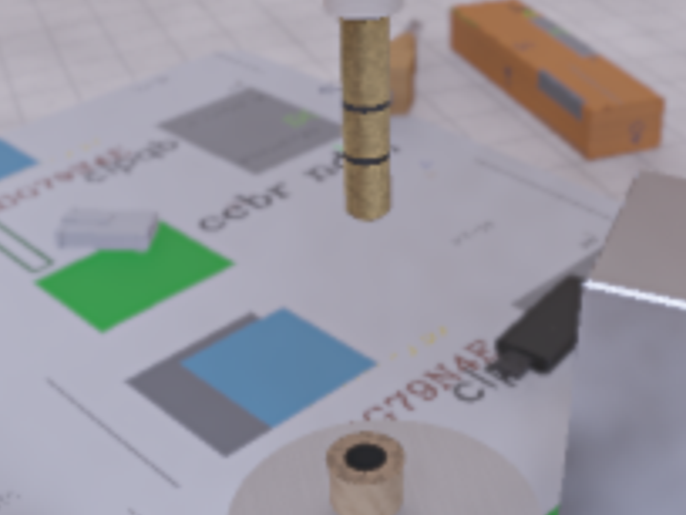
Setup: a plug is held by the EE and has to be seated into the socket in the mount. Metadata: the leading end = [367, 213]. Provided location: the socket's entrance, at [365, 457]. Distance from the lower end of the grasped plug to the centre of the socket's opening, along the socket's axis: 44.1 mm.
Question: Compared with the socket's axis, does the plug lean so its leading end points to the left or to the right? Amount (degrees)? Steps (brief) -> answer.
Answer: Leading end at [367, 213]
20 mm back along its center line: [365, 78]
If it were straight, that would be at [365, 78]
The difference has a component of 0.0 px to the right
At about 7.86 px/mm, that's 0.0 / 7.86 = 0.0 mm
Its top leans asin(0.0 / 20) = 0° that way
Final answer: 0°
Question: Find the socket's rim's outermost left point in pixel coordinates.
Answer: [343, 458]
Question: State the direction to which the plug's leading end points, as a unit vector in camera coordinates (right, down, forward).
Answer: [0.00, 0.79, 0.61]
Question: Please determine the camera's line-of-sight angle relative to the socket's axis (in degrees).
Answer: 48
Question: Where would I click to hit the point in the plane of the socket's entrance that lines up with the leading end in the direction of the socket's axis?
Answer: [373, 457]
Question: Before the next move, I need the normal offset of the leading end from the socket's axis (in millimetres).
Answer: 1.2
